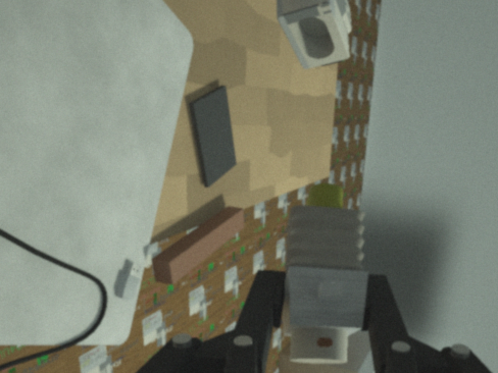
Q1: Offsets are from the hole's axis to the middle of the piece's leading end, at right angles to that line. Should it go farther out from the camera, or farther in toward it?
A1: Farther in toward the camera, 1.8 mm.
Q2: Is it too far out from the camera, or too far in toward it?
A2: Too far out from the camera, 1.8 mm.
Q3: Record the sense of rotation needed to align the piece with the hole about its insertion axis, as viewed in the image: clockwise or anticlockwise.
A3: anticlockwise
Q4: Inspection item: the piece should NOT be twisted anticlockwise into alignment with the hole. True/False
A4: False
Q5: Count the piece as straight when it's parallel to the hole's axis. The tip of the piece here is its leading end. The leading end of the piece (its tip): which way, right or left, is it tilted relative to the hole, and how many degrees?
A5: Right, 5°
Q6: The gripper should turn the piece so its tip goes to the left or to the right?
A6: So the tip goes to the left.
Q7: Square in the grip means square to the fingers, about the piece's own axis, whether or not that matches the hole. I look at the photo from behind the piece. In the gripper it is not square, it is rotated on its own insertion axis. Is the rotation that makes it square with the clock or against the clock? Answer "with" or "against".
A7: against
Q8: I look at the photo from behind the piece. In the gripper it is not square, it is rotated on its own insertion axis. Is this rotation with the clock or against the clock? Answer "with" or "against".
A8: with
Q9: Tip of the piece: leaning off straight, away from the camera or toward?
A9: Toward
